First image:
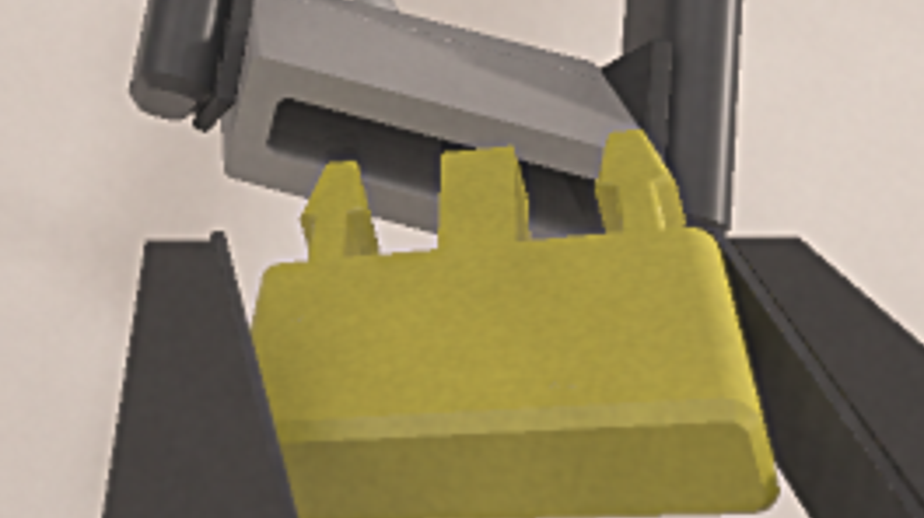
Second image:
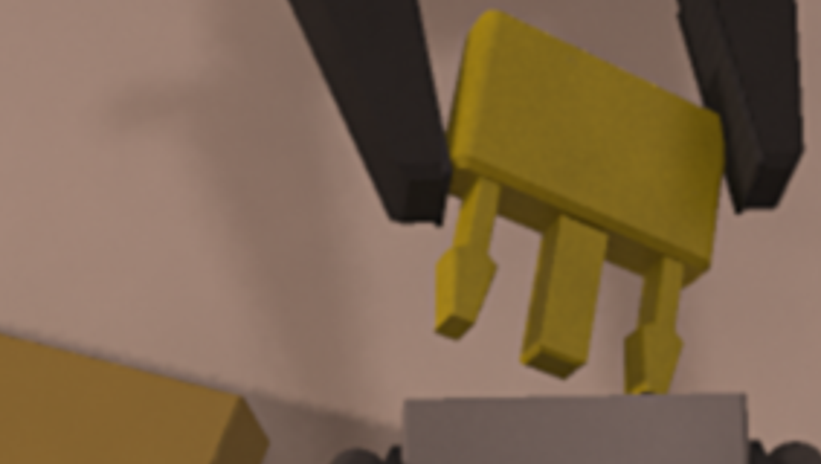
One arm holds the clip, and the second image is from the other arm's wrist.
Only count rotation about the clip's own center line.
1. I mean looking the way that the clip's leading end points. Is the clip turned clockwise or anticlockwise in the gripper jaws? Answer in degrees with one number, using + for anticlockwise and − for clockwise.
16
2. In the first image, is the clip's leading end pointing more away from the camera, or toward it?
Away
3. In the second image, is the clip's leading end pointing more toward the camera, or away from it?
Toward
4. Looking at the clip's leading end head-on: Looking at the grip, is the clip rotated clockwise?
Yes
